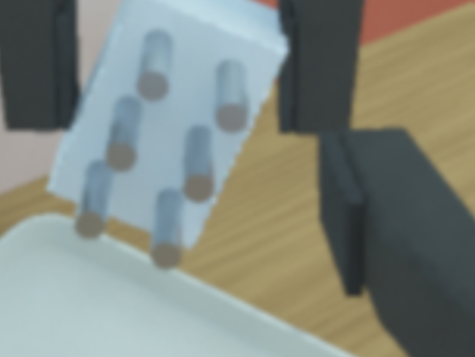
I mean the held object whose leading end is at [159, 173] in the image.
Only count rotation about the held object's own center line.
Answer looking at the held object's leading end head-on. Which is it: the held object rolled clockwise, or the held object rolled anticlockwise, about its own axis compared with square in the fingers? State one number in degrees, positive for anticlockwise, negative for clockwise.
-23
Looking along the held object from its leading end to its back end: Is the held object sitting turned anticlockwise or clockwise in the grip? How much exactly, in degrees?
clockwise, 23°
